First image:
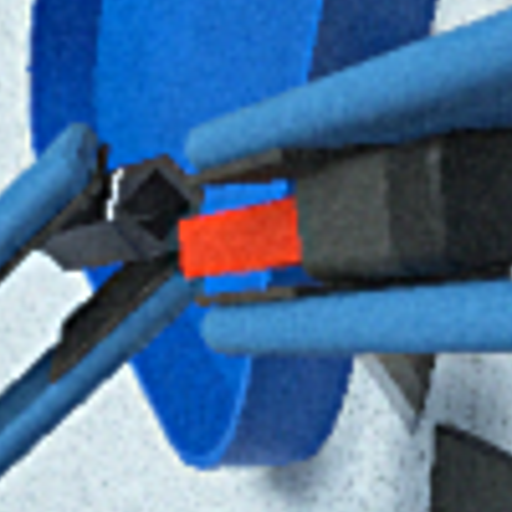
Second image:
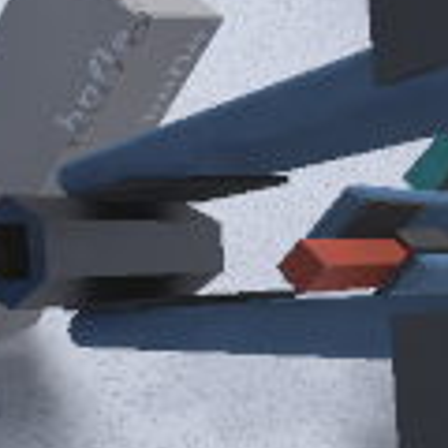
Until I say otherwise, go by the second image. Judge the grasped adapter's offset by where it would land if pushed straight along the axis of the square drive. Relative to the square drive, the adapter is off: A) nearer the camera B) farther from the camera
B
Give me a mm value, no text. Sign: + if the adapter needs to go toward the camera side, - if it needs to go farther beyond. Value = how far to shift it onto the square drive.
6
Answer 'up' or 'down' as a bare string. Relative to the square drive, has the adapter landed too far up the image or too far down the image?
up
